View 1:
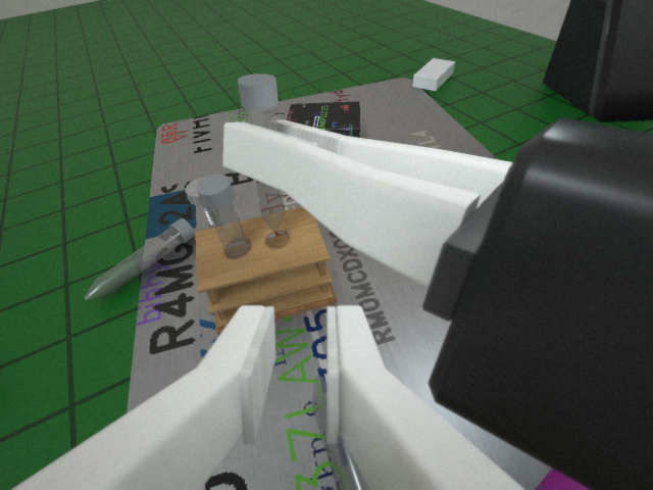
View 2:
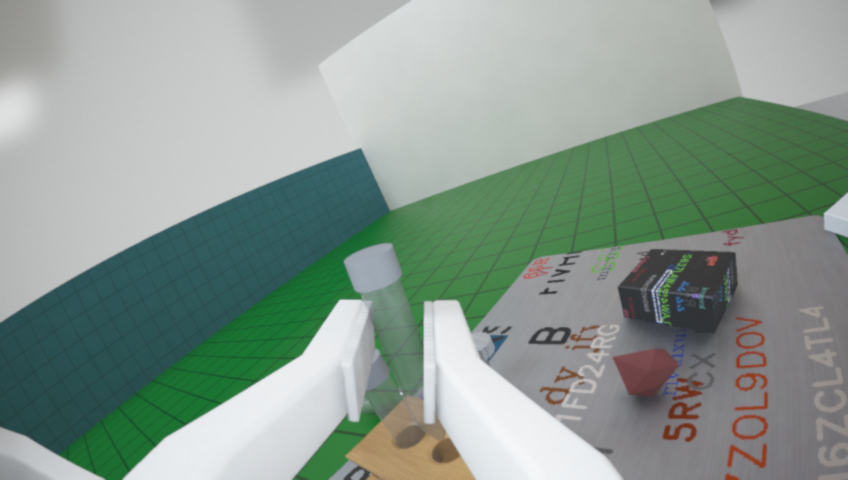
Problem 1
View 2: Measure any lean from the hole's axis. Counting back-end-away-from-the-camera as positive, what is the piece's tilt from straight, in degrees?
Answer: -3 degrees

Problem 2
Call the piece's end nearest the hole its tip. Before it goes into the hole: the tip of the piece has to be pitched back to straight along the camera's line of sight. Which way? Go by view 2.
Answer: Toward the lens

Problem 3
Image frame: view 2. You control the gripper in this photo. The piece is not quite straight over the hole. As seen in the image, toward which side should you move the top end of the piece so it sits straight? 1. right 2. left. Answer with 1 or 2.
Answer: 2

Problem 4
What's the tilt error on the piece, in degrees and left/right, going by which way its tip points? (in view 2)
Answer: 6° left

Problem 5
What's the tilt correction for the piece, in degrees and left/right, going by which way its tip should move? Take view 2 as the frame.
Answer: 6° right
